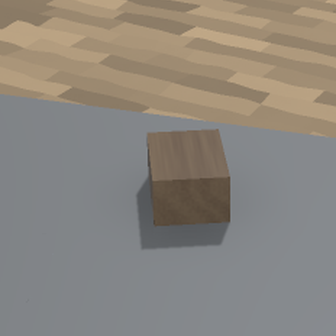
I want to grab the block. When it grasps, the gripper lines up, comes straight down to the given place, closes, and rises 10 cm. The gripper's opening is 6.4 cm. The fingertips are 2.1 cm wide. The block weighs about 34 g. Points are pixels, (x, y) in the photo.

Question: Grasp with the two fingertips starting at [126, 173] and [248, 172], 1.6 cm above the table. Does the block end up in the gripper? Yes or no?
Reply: Yes
